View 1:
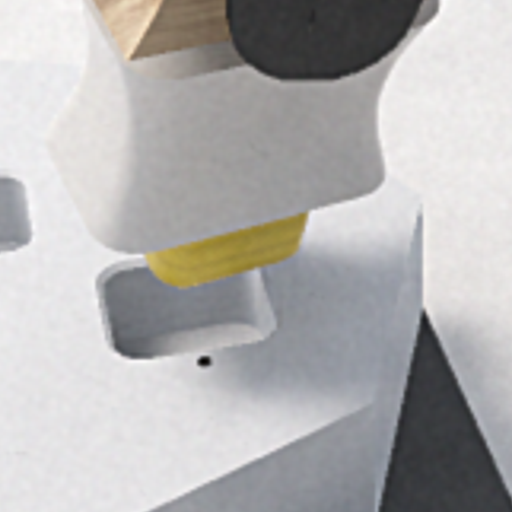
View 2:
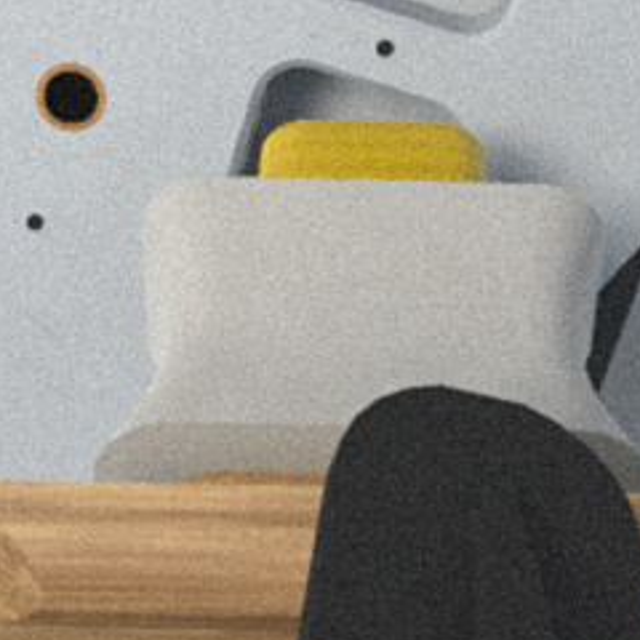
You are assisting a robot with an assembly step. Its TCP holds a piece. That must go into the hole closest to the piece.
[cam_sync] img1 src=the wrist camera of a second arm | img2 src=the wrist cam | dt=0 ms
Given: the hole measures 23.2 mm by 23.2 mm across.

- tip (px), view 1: (204, 217)
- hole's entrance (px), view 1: (187, 299)
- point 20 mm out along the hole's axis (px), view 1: (177, 182)
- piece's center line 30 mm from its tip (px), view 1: (236, 70)
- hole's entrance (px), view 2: (340, 184)
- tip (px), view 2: (371, 206)
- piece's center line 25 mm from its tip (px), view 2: (371, 369)
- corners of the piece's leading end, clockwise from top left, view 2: (267, 118), (481, 123), (468, 289), (268, 285)
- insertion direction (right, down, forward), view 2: [0.05, -0.21, 0.98]
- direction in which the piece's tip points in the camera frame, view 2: [0.00, -0.53, 0.84]
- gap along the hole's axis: 12.1 mm
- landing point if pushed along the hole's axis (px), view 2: (377, 176)
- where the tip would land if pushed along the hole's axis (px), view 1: (210, 287)

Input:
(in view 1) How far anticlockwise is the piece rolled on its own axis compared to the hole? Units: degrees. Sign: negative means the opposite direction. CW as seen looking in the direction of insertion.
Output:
16

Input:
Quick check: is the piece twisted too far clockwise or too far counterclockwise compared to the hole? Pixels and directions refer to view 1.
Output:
counterclockwise

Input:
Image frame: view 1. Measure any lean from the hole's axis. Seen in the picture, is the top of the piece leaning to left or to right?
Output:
right

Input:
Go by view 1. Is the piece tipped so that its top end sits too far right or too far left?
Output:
right

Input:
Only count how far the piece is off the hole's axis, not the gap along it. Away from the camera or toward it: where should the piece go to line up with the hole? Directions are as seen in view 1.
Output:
Toward it

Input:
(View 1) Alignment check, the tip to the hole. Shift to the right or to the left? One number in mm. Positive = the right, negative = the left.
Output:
-3.4

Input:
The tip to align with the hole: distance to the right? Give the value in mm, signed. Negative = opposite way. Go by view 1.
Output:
-3.4

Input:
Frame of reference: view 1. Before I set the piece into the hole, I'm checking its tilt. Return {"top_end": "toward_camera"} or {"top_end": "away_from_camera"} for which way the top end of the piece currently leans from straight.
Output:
{"top_end": "toward_camera"}

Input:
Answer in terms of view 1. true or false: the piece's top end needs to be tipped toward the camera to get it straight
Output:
false

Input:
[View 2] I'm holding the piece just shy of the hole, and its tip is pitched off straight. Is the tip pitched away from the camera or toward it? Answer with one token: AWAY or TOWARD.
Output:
TOWARD

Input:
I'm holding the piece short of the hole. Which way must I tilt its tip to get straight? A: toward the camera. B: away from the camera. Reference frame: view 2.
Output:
B
